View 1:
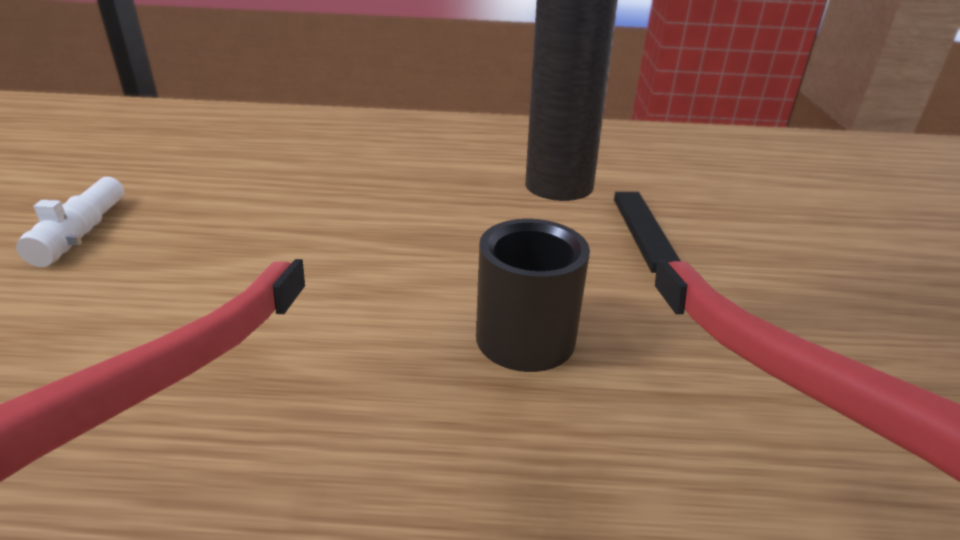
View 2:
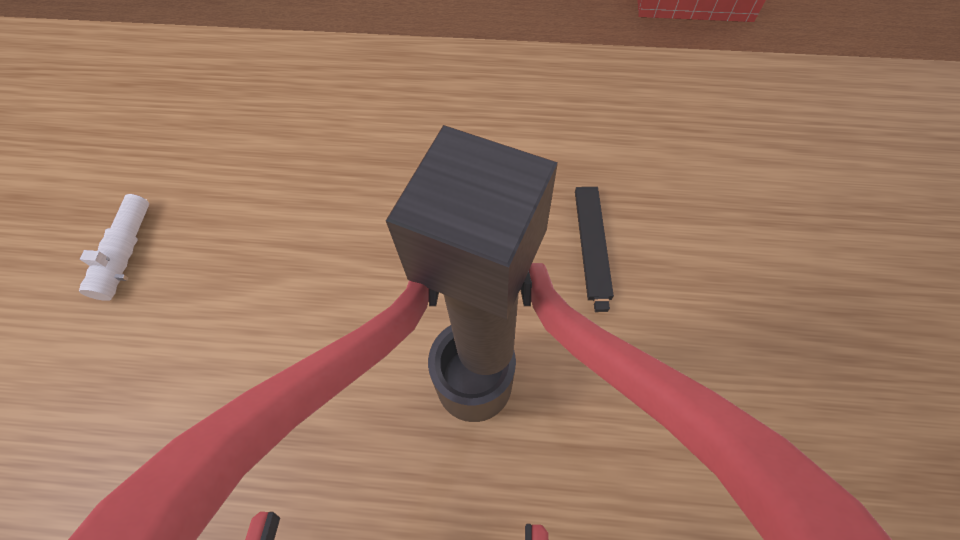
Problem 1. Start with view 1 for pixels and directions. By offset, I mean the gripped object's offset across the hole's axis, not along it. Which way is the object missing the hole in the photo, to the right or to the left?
It's missing it to the right.
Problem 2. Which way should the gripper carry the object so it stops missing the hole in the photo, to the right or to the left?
It should carry it to the left.
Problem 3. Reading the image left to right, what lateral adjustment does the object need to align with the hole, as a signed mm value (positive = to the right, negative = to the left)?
-5.6 mm
